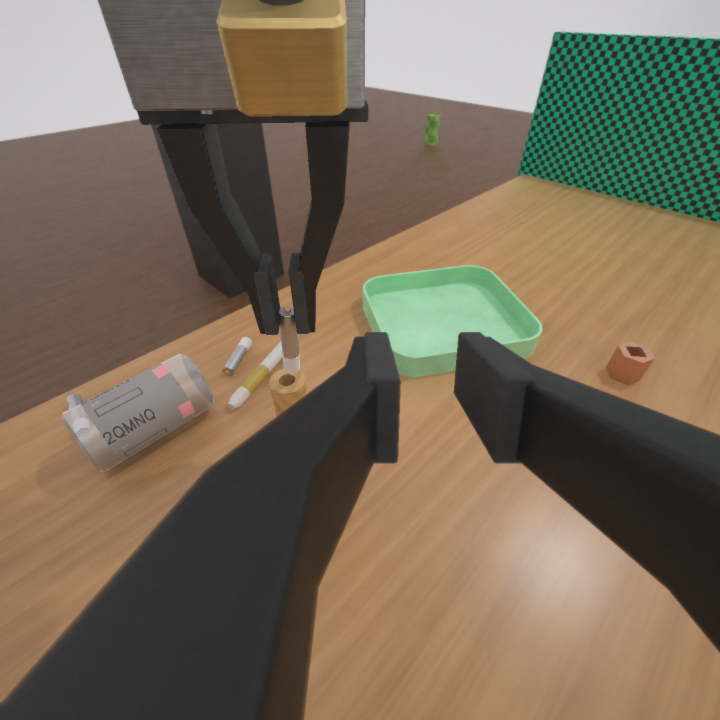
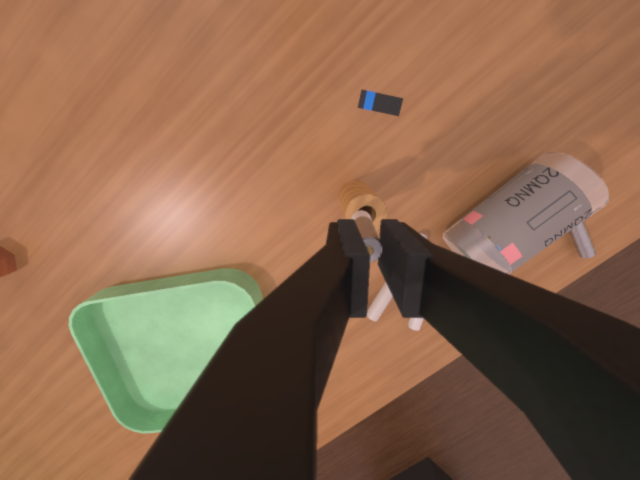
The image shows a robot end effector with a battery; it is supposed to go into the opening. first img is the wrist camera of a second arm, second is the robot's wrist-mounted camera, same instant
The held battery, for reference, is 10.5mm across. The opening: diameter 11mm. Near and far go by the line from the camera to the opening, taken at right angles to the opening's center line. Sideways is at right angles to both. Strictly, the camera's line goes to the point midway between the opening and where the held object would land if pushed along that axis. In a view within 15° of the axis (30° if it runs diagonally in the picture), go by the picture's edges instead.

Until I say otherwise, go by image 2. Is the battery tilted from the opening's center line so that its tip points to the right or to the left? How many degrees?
4° right
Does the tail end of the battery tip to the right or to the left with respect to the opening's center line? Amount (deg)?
4° left
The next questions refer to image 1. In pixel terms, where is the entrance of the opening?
[287, 379]
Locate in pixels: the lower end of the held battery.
[292, 367]
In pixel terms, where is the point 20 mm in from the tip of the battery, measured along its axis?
[290, 343]
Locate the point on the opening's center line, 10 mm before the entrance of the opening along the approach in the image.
[285, 369]
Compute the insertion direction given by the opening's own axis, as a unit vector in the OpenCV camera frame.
[0.00, 0.74, 0.68]
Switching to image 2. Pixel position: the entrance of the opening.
[366, 215]
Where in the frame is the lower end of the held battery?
[360, 220]
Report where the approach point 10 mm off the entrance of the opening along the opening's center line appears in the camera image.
[369, 219]
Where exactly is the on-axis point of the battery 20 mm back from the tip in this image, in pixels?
[363, 231]
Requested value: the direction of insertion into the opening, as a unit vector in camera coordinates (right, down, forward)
[0.00, -0.31, 0.95]
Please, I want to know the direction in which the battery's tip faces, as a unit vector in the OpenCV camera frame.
[0.06, -0.33, 0.94]
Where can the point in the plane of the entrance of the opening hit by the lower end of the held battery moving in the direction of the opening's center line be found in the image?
[358, 215]
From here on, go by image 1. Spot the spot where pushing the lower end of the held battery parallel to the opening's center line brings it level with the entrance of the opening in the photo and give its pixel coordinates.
[293, 379]
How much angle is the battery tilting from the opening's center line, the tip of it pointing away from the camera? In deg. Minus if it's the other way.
-1
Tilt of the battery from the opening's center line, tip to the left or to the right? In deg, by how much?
4° left
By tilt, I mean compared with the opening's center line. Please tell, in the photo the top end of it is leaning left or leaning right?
right
